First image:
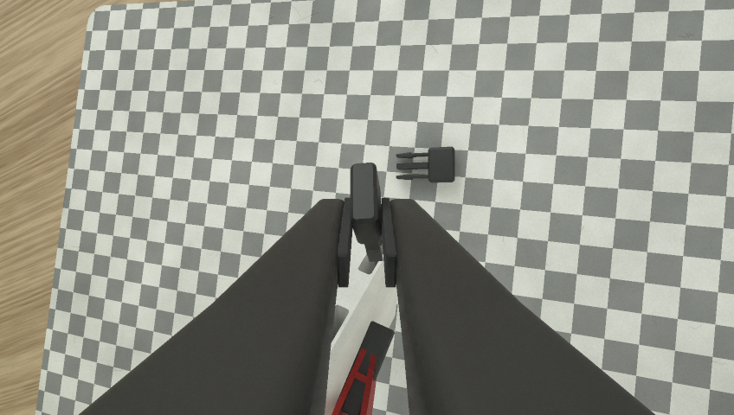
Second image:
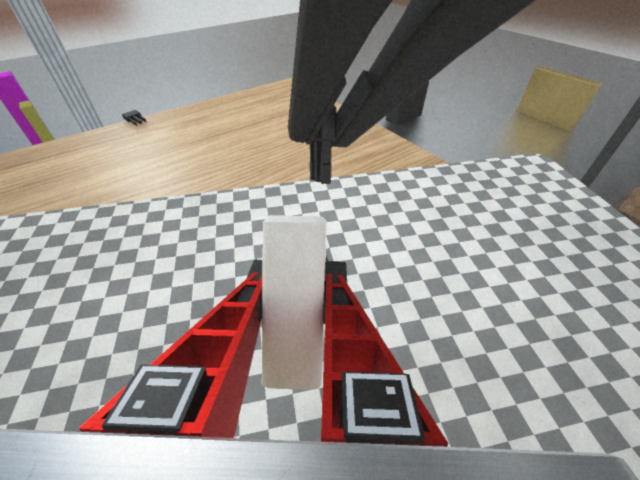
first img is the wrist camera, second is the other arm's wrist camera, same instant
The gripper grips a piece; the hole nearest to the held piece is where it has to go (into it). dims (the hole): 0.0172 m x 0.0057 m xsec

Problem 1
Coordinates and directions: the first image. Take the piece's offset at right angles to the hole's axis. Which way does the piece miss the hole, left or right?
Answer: right

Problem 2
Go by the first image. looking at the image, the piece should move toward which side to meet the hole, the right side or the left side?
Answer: the left side

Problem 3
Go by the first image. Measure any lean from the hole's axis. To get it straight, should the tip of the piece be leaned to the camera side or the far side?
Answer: Lean it 12.5° to the camera side.

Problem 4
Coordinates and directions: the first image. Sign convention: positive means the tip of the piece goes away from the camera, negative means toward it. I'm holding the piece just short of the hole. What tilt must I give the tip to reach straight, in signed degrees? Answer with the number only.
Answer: -12.5

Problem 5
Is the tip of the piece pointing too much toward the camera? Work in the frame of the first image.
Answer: No

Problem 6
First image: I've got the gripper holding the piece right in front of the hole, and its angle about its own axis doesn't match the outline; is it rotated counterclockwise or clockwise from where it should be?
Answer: It's rotated 26.3° counterclockwise from where it should be.

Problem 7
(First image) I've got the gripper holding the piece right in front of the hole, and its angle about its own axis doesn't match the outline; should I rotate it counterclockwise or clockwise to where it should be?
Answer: Rotate it 26.3° clockwise.

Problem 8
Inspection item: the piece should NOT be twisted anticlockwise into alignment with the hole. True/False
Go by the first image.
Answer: True

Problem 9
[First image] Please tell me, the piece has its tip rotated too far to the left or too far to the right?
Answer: Too far to the right.

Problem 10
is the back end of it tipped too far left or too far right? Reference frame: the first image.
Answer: left

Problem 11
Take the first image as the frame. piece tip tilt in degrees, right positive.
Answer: 6.5

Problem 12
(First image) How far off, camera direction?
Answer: 6 mm too close to the camera.

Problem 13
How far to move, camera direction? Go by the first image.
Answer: 6 mm away from the camera.

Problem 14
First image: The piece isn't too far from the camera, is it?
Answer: No, it isn't.
